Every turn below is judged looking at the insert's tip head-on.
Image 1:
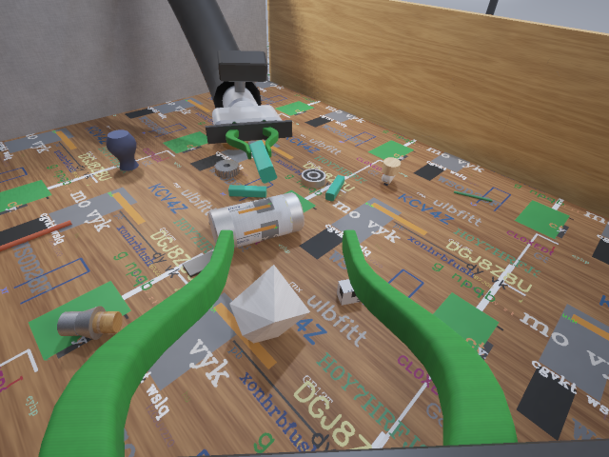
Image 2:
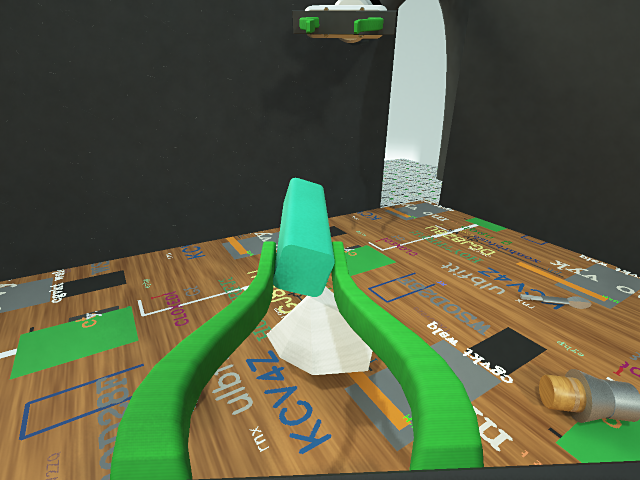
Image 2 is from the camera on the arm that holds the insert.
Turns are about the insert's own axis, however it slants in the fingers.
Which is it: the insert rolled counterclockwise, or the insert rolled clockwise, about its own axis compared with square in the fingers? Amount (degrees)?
17° counterclockwise
